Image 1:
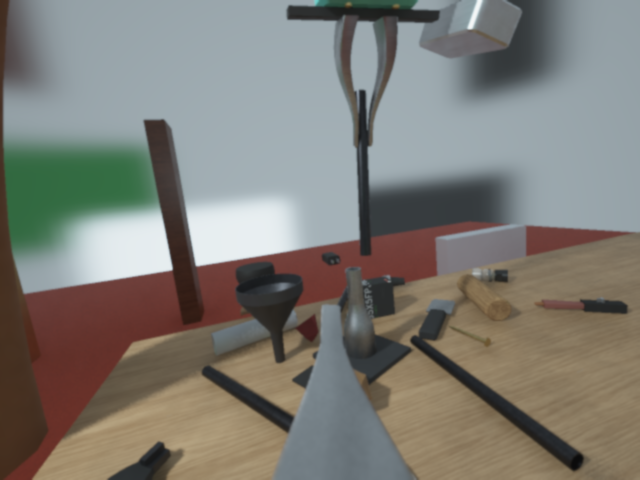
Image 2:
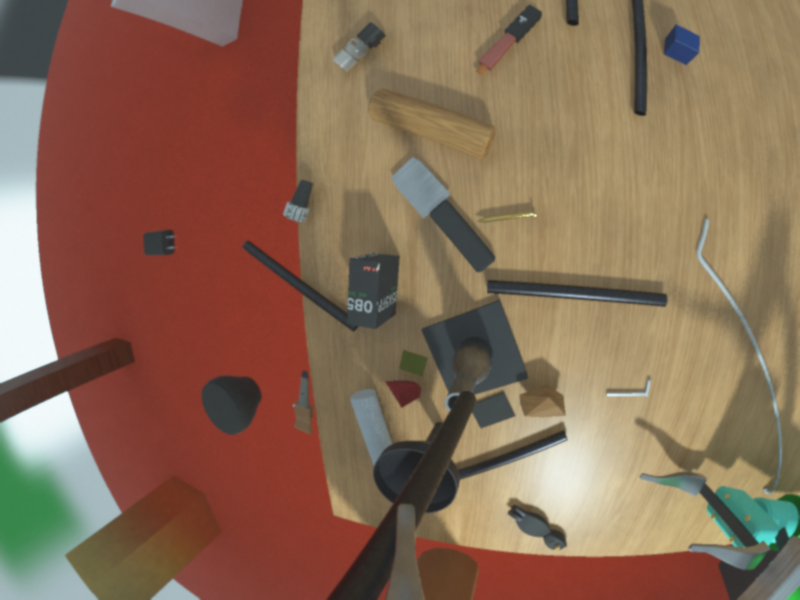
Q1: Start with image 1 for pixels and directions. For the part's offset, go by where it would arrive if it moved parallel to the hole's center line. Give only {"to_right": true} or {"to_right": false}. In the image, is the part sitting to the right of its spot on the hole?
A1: {"to_right": true}
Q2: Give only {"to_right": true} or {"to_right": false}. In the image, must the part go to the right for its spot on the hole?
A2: {"to_right": false}
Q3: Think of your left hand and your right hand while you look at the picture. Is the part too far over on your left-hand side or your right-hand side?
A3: It's too far over on the right-hand side.
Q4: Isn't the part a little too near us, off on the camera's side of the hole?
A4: Yes
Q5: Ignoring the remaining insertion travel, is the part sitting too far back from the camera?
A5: No.
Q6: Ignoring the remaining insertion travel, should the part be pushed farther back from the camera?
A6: Yes.
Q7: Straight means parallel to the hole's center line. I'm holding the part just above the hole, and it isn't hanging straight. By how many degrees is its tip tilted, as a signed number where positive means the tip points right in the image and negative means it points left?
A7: -3°
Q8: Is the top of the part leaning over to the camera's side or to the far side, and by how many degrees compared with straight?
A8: To the far side, 4 degrees.
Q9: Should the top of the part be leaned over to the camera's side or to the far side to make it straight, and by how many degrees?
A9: To the camera's side, 4 degrees.
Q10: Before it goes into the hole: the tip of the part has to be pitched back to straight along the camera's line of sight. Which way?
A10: Away from the lens
